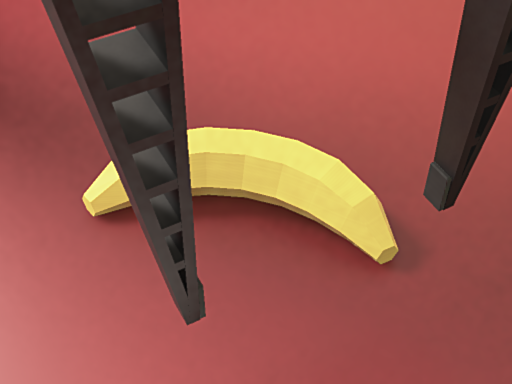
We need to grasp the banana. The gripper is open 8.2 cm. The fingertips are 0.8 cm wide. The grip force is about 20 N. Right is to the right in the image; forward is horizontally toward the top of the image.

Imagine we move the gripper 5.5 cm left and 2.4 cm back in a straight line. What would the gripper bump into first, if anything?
Nothing
